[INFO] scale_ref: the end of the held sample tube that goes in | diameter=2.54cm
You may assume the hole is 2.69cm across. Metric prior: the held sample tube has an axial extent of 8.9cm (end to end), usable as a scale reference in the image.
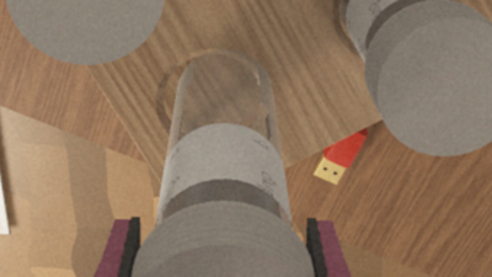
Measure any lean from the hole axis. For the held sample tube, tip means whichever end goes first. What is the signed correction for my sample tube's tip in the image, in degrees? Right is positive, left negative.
-3°

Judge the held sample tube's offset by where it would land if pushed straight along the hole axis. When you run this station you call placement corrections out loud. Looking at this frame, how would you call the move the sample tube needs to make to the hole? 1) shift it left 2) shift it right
1

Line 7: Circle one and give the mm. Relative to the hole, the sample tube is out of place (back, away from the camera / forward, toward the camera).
Forward, toward the camera, 4.0 mm

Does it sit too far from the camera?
No.

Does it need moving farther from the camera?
Yes.
